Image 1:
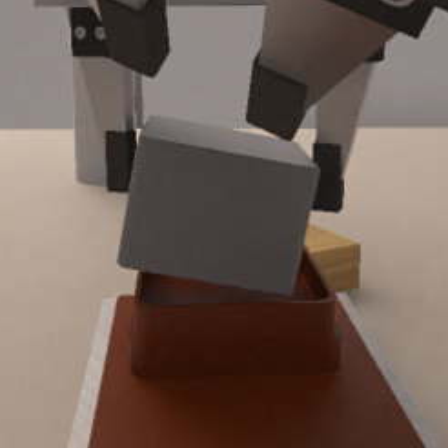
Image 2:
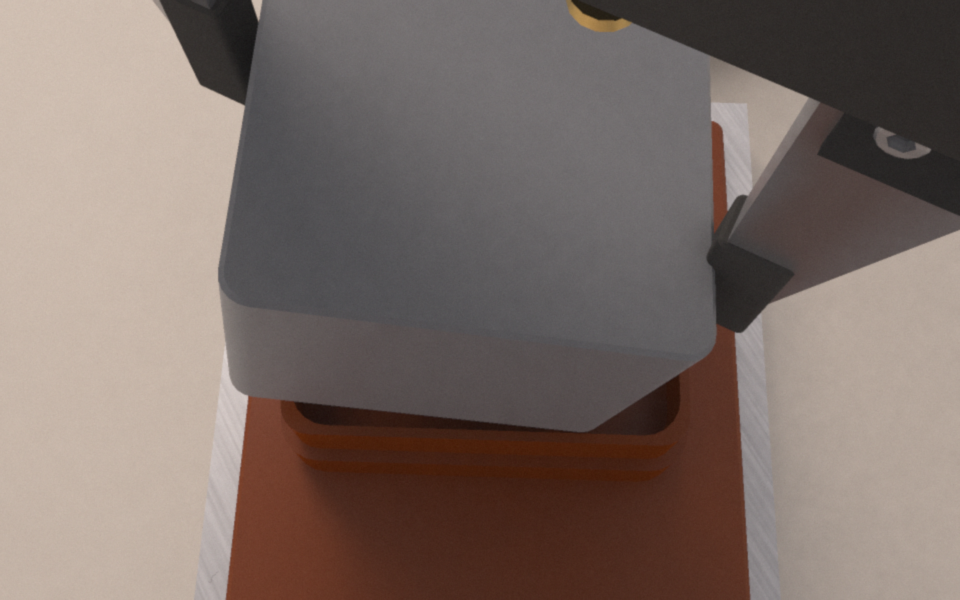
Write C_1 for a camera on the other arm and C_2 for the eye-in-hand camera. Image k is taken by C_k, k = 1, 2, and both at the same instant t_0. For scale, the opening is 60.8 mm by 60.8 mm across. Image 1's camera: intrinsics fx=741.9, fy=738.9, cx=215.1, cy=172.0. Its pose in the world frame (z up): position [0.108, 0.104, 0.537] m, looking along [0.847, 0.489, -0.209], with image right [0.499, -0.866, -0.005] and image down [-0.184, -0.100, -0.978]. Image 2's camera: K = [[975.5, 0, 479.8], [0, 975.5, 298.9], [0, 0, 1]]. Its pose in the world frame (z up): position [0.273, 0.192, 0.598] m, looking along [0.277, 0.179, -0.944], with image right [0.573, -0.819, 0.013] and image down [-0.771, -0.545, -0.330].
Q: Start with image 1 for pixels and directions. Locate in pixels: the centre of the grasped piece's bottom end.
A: (204, 255)

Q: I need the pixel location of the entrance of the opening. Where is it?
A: (229, 270)

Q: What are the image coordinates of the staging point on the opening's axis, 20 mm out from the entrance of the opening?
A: (229, 215)

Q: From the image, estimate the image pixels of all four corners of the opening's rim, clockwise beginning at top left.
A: (145, 245), (300, 242), (333, 300), (138, 305)

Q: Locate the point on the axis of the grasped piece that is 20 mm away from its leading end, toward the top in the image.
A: (215, 200)

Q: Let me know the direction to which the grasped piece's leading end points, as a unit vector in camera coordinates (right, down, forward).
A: [-0.19, 0.96, 0.19]

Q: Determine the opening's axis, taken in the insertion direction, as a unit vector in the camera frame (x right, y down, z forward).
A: [0.00, 0.98, 0.21]

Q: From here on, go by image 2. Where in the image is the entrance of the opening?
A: (490, 247)

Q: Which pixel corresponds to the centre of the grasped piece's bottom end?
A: (434, 241)

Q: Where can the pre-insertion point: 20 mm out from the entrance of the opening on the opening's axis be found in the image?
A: (493, 195)

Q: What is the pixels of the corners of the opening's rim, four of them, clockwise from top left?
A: (321, 81), (668, 92), (681, 436), (287, 423)

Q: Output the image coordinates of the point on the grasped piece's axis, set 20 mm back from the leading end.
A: (458, 186)

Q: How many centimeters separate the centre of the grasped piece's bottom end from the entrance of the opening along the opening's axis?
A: 0.63 cm

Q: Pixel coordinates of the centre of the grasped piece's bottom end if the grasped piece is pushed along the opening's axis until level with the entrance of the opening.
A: (435, 256)

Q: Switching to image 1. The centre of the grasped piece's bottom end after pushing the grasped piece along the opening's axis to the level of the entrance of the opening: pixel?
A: (204, 272)

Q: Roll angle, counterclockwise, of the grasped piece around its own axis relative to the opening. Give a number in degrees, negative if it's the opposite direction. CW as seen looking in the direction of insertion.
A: -1.8

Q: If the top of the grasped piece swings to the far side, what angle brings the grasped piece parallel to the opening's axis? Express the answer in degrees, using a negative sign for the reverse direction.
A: -1.1

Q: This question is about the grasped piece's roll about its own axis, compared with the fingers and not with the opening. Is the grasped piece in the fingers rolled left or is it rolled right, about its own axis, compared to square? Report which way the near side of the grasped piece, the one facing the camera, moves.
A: right

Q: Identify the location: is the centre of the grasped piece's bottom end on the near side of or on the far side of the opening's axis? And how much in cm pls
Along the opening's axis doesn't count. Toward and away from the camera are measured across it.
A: 0.23 cm to the near side

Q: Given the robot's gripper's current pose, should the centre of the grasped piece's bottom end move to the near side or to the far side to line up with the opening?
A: far side

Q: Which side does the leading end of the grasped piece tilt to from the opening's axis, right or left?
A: left

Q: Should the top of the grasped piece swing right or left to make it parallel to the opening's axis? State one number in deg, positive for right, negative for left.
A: -11.2

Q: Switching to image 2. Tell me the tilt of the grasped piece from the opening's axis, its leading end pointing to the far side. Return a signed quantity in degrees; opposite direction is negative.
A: 0.0
